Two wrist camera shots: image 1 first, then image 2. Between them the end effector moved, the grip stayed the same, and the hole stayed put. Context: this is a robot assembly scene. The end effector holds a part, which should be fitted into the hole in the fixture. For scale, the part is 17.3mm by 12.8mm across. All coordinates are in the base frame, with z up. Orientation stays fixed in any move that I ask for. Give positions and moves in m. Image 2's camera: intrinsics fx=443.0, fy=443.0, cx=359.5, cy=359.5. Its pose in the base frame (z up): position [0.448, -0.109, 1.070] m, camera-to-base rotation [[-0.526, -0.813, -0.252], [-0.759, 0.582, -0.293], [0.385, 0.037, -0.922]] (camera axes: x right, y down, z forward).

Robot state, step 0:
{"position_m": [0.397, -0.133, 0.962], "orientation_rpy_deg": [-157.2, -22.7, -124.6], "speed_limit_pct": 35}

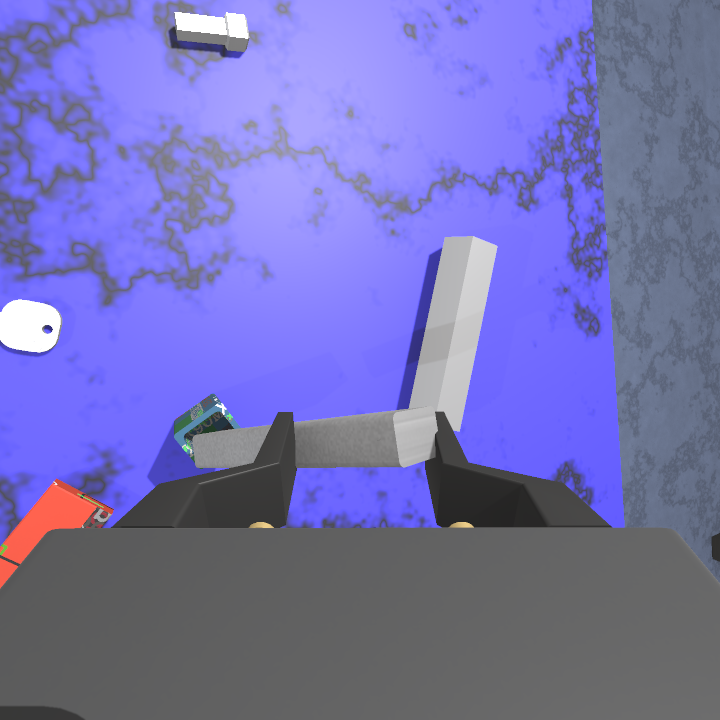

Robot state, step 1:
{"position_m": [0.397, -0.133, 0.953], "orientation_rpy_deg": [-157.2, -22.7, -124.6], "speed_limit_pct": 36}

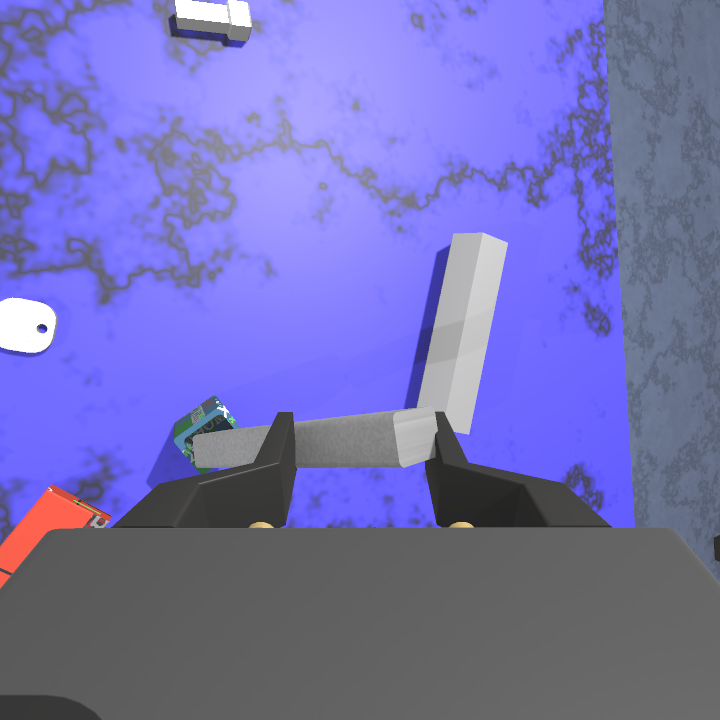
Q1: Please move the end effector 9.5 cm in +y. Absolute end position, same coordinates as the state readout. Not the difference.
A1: [0.397, -0.038, 0.953]
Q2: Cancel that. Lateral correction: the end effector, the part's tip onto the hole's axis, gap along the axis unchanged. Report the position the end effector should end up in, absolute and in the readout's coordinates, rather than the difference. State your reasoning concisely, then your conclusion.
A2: Now at [0.397, -0.133, 0.953]
Move by [0.002, -0.001, 0.000]
x: 0.397 + 0.002 = 0.399
y: -0.133 - 0.001 = -0.134
z: 0.953 + 0.000 = 0.953
So: [0.399, -0.134, 0.953]
